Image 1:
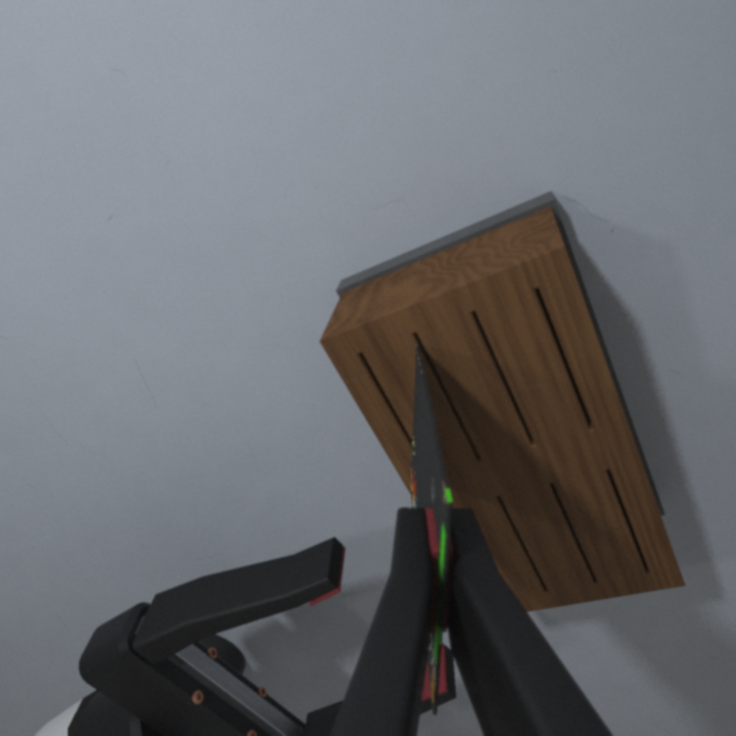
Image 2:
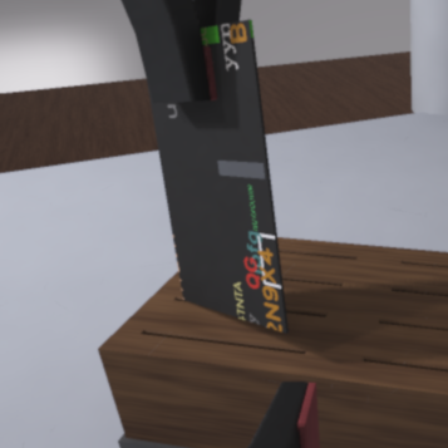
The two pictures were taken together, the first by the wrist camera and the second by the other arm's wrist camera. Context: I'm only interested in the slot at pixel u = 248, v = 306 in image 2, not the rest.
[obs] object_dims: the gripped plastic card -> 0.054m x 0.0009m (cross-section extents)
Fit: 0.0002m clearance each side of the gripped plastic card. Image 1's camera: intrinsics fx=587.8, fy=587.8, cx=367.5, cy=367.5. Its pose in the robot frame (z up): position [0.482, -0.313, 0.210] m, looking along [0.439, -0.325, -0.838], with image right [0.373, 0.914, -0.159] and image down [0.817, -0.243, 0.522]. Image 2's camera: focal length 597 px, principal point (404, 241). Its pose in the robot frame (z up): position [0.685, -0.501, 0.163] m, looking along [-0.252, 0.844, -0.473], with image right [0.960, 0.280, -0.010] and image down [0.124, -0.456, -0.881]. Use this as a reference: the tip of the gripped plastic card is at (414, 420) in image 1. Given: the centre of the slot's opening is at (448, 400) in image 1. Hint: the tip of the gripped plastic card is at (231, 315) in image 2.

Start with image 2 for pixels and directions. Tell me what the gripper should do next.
Tilt the gripped plastic card's rear end 13 degrees towards the camera, pivoting on its tip. Twist it 27 degrees counterclockwise, as seen from its rear end. Move the gripped plastic card 5.9 mm right and 10.7 mm away from the camera. Then guide it straight in.
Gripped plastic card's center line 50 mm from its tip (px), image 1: (426, 509)
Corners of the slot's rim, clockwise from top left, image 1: (414, 337), (417, 335), (479, 457), (476, 458)
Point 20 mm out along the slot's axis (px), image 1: (445, 438)
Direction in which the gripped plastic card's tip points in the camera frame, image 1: [0.01, -0.37, 0.93]
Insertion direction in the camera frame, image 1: [0.16, -0.52, 0.84]
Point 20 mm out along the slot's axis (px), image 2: (240, 255)
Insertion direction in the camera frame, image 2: [0.01, 0.88, 0.47]
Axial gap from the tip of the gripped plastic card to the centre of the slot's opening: 4.9 mm
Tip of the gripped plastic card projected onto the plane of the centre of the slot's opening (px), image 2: (233, 327)
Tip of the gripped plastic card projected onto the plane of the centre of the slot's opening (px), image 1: (415, 411)
